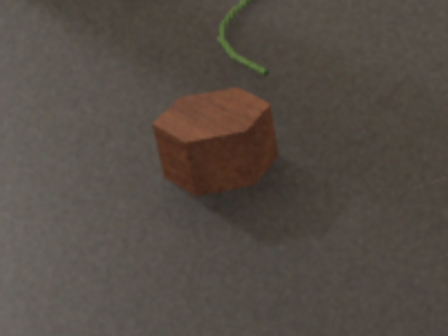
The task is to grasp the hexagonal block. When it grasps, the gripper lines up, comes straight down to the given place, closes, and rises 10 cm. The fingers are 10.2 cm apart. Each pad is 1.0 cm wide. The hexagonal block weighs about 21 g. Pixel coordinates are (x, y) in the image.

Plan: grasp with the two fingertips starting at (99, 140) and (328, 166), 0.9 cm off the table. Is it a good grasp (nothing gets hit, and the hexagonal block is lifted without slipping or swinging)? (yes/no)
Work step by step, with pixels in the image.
Way in: clear.
The fingers overlap it by 1.6 cm from their tips.
Width at the pads: 3.9 cm
Once gripped, the pads press on it head-on.
Weight: about 21 g
Center of mass: (217, 140), 0.5 cm horizontally from the middle of where it's gripped
The pads can hold that.
Answer: yes
